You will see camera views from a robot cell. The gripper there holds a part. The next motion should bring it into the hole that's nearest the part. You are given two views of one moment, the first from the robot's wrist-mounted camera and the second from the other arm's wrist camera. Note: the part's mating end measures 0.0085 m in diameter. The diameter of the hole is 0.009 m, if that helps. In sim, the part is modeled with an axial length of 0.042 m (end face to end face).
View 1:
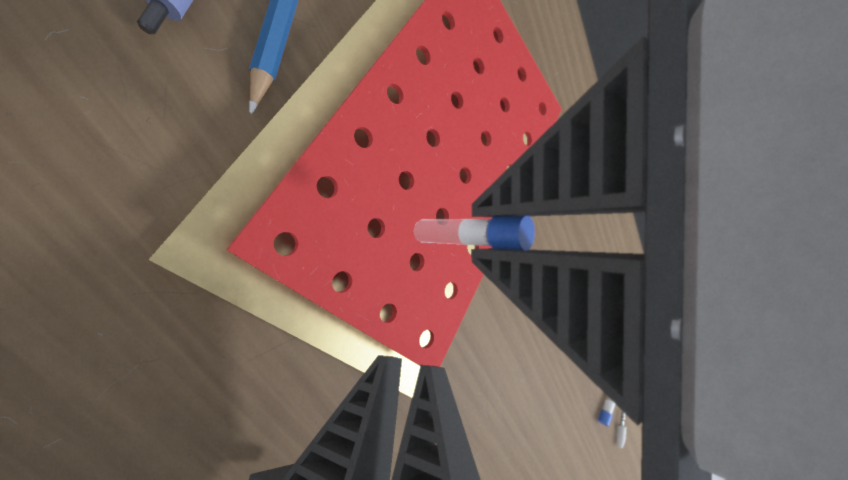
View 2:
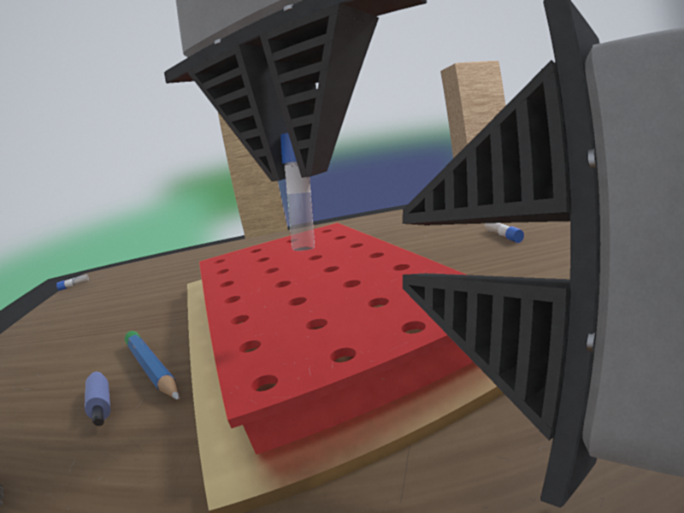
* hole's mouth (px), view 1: [376, 228]
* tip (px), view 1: [420, 231]
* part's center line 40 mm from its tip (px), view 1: [519, 233]
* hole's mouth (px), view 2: [316, 324]
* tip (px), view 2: [303, 249]
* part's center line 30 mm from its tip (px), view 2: [297, 167]
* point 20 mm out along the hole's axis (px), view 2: [305, 278]
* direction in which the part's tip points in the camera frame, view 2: [0.07, 0.98, 0.18]
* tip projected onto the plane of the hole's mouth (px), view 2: [320, 323]
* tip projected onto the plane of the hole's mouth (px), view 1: [377, 231]
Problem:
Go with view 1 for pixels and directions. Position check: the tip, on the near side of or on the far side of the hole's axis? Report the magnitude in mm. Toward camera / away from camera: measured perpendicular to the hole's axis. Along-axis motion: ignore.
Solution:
far side, 0.7 mm
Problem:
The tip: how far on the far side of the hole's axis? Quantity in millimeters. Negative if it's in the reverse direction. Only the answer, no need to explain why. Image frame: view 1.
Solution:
0.7
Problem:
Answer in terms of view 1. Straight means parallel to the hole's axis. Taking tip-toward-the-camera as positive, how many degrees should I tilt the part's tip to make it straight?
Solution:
-10 degrees
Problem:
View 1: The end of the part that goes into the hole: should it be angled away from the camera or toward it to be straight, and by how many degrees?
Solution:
Away from the camera, 10°
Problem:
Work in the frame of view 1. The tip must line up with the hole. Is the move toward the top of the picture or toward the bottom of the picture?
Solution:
up
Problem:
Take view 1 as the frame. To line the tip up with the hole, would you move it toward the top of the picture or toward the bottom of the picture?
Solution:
up
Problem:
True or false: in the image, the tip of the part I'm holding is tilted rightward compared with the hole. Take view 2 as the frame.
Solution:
False
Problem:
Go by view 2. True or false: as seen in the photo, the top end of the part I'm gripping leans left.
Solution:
False
